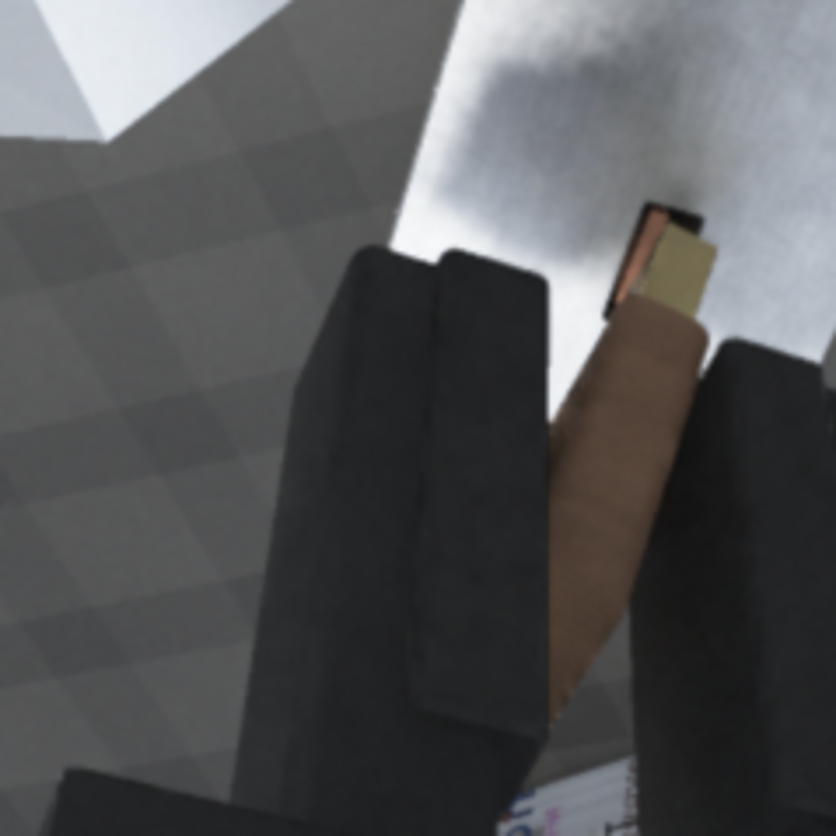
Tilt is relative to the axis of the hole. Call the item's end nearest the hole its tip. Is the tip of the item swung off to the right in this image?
Yes.
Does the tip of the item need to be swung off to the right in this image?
No.
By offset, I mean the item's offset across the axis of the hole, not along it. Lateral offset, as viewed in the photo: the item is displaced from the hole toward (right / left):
Right
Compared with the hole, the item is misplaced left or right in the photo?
Right
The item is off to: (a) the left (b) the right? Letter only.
b
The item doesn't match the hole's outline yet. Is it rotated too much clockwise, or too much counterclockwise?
It's rotated too much clockwise.
